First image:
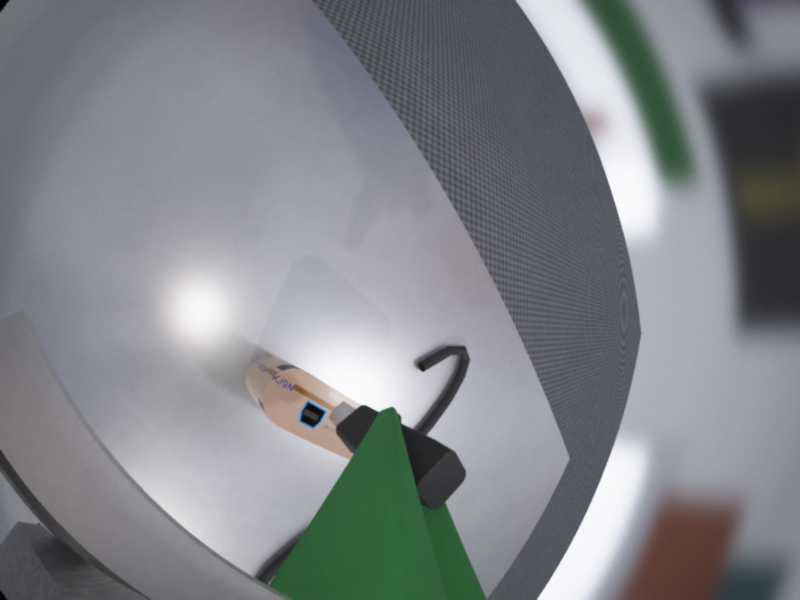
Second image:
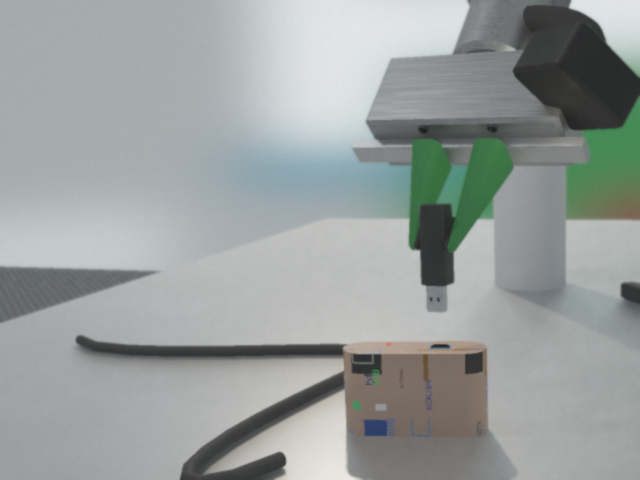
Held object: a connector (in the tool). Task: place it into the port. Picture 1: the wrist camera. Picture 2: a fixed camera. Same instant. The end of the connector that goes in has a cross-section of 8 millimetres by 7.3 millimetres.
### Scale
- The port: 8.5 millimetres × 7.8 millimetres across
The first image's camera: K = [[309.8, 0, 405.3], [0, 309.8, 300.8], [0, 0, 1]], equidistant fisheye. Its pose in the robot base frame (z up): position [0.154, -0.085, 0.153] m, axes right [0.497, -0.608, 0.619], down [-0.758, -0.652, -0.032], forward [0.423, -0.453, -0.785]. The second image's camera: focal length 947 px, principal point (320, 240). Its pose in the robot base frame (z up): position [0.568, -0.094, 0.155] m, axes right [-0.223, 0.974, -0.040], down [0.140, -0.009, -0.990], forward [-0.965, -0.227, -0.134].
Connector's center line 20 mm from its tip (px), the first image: (373, 438)
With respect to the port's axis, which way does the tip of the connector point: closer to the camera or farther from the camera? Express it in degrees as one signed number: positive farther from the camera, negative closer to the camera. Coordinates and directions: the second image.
-2
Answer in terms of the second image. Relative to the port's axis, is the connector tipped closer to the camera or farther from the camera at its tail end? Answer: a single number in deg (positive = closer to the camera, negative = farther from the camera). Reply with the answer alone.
-2
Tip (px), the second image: (438, 310)
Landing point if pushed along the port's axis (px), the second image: (439, 349)
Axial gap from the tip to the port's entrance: 17.6 mm
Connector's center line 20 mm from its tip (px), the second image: (437, 266)
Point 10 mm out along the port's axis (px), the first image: (322, 423)
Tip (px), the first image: (340, 416)
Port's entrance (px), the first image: (311, 415)
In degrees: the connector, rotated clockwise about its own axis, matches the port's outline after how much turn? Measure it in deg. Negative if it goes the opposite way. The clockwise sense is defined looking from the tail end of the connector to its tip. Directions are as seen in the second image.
-23
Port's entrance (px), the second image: (440, 346)
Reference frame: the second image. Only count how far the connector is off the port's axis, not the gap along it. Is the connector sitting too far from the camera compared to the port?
No
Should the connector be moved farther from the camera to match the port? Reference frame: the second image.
Yes
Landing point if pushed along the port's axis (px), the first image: (319, 403)
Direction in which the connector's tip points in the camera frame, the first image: [-0.61, 0.00, 0.80]
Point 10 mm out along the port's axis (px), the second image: (439, 324)
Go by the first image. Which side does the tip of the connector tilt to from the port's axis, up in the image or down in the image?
Up
